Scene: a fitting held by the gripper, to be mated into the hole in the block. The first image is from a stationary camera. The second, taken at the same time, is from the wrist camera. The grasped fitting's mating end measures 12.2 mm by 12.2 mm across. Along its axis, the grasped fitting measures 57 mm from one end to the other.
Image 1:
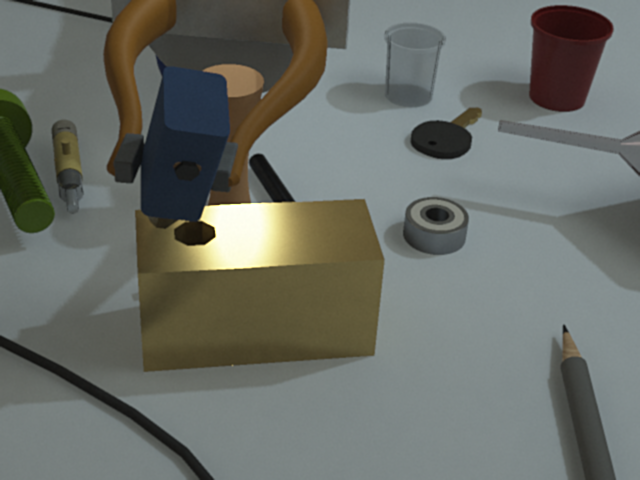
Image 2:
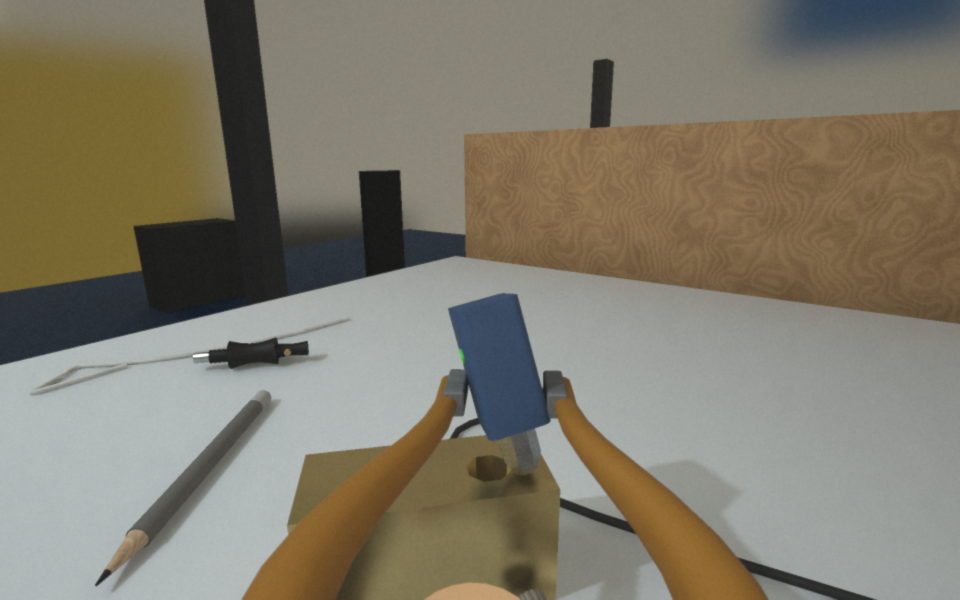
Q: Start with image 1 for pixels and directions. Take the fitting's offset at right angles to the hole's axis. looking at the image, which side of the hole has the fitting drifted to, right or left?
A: left
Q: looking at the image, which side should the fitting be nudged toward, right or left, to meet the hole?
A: right
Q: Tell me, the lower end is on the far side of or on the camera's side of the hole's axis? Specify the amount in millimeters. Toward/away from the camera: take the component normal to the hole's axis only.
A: far side, 5.5 mm
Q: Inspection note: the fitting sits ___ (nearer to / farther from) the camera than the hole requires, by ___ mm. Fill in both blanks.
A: Farther from, 5.5 mm
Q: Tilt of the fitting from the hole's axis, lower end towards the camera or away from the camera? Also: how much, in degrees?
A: away, 14°
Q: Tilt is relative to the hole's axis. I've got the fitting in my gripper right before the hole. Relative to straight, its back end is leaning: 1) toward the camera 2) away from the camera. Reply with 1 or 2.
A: 1
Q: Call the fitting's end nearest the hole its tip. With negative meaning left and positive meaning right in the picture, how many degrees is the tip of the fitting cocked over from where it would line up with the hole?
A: -13°
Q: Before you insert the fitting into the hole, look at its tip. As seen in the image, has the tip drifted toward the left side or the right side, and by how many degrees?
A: The left side, 13 degrees
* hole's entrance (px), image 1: (195, 233)
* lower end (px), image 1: (161, 220)
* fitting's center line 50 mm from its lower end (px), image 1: (191, 116)
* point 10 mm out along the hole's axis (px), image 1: (194, 208)
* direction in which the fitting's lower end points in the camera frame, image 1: [-0.29, 0.62, 0.73]
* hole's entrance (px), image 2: (488, 467)
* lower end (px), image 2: (525, 469)
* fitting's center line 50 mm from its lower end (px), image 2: (485, 321)
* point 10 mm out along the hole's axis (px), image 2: (488, 441)
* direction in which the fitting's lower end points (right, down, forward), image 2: [0.26, 0.96, 0.06]
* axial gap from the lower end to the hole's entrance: 1.8 mm
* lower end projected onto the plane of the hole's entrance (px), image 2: (525, 474)
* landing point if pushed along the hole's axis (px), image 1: (161, 224)
